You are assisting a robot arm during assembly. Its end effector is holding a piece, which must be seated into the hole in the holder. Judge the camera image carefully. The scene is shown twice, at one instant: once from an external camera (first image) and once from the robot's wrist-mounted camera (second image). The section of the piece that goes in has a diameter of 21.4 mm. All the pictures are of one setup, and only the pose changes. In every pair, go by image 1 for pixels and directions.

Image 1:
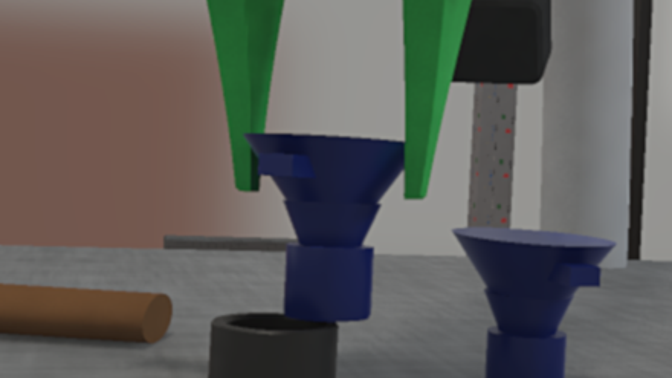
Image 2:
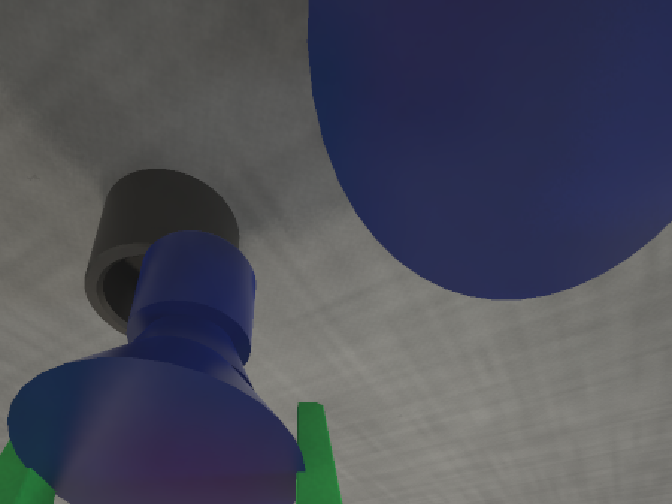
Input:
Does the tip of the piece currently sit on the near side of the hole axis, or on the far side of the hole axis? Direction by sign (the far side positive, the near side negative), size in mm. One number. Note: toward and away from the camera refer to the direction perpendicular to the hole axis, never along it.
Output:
4.7

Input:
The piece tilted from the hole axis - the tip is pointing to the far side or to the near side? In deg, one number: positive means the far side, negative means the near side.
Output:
-2
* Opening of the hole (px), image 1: (275, 321)
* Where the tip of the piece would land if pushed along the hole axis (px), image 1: (326, 320)

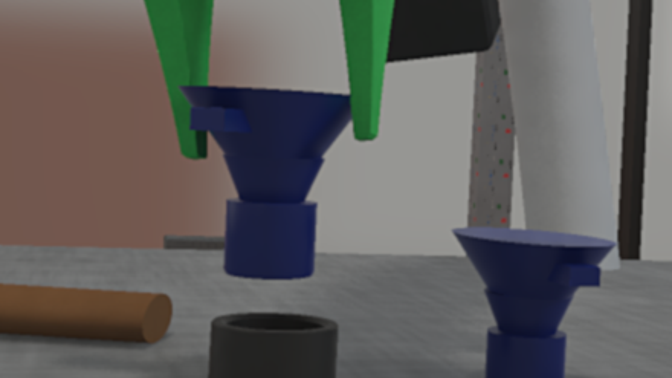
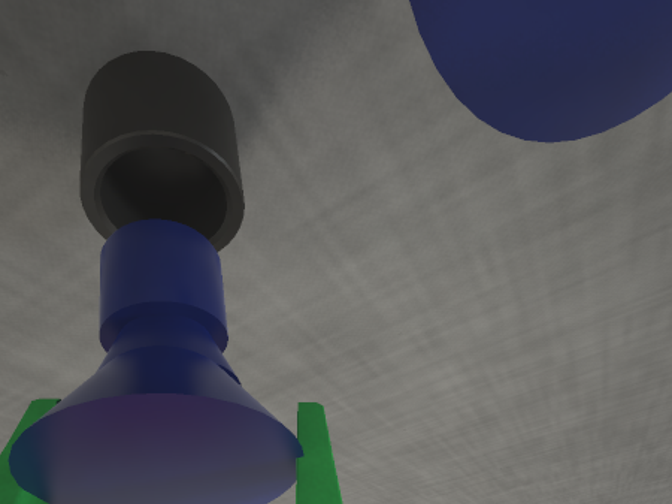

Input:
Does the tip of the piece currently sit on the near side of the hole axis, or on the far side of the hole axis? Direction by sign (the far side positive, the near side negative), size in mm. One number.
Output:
-1.3

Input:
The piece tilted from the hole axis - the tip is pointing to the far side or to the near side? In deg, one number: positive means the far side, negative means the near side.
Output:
1
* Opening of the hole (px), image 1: (275, 321)
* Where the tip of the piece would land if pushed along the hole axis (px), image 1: (266, 322)

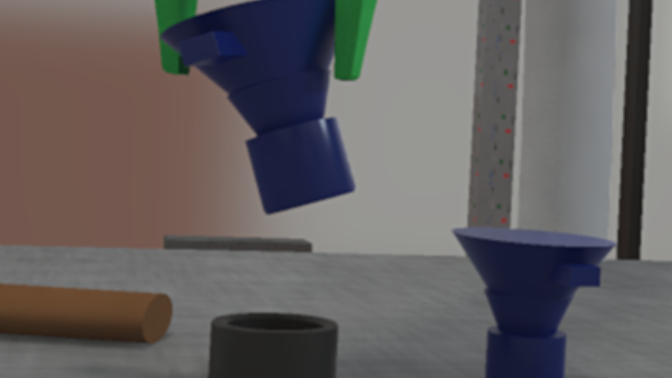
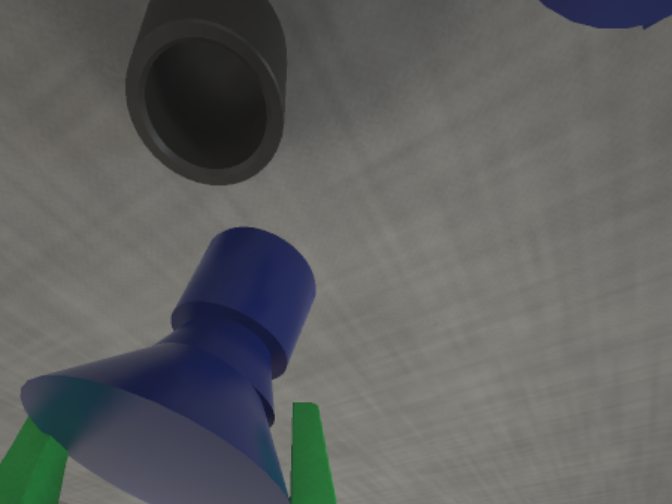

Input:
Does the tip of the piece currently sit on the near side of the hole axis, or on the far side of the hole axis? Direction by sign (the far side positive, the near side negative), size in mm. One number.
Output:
-15.2

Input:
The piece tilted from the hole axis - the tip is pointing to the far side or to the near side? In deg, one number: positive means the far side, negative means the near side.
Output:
-3
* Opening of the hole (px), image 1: (275, 321)
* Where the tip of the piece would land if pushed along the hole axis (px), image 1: (304, 333)

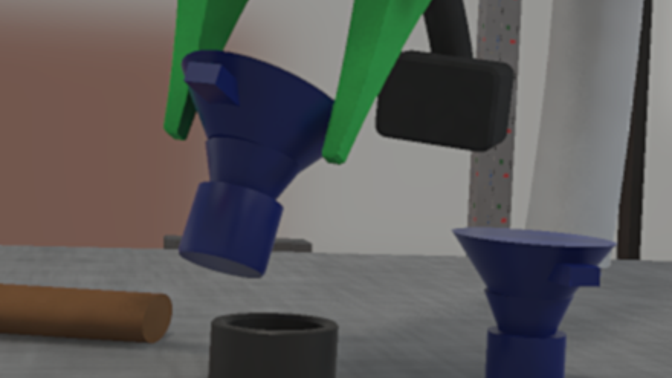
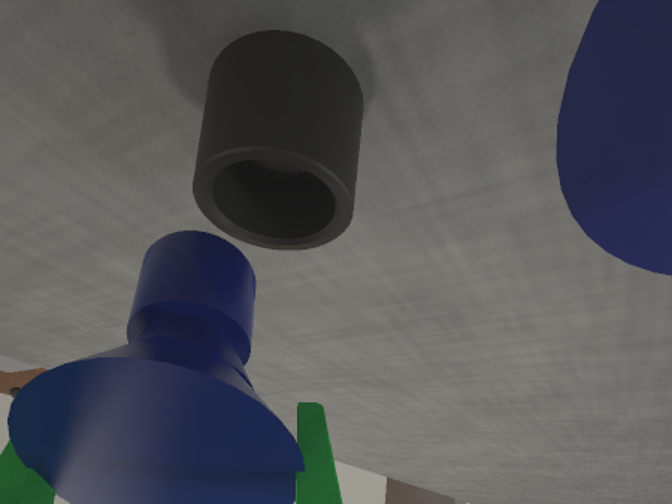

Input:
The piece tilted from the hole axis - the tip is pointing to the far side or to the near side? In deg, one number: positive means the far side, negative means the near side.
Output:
-17
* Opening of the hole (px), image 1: (275, 321)
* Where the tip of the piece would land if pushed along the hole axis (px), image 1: (217, 319)
